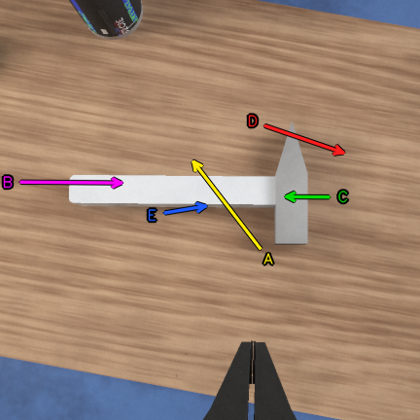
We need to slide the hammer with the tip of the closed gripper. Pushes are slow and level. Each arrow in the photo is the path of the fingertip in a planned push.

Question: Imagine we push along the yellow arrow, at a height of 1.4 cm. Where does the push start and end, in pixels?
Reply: From [260, 248] to [193, 161]

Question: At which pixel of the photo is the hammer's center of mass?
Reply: [278, 195]

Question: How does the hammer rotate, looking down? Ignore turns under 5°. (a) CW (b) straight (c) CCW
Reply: a
